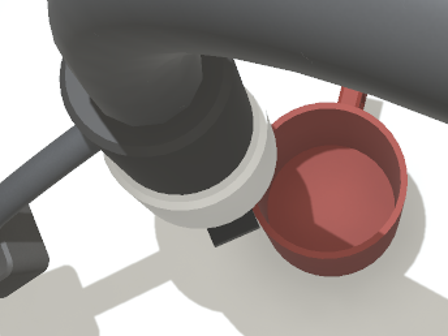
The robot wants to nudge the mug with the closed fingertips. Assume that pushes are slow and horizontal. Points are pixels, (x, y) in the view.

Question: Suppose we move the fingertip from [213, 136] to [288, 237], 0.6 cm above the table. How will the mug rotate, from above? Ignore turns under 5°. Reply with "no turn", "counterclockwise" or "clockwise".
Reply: counterclockwise
